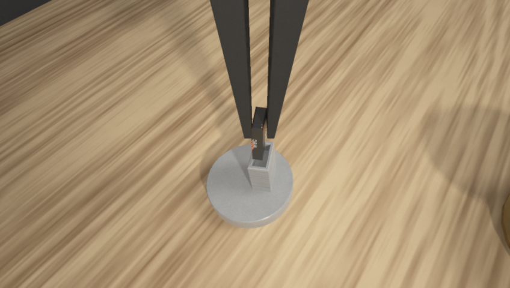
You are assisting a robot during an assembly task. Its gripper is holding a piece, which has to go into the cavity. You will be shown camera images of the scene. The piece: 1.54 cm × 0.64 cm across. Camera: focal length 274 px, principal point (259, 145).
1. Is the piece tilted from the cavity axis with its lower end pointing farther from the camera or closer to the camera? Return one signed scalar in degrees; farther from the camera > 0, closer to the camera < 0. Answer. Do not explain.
5

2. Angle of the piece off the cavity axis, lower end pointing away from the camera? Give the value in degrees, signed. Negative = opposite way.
5

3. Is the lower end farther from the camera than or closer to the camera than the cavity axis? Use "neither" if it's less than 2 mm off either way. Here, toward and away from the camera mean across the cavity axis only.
neither

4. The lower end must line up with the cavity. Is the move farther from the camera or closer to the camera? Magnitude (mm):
0 mm

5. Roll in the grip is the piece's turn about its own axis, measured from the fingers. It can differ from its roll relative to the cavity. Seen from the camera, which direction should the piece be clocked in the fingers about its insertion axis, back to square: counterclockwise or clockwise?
counterclockwise

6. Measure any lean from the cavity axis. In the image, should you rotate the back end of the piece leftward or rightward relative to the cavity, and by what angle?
Leftward, 5°
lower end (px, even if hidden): (259, 149)
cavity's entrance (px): (261, 154)
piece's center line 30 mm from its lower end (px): (259, 121)
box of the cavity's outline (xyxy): [251, 142, 270, 166]
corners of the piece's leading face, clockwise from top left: (257, 140), (264, 141), (261, 159), (253, 158)
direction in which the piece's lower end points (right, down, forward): [0.00, 0.52, 0.86]
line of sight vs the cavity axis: 34°
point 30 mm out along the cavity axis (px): (256, 125)
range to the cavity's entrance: 17.7 cm
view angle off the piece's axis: 30°
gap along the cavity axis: 5 mm
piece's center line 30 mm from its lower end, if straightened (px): (254, 118)
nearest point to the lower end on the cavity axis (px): (260, 150)
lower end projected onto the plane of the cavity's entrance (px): (260, 154)
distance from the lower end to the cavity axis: 1 mm
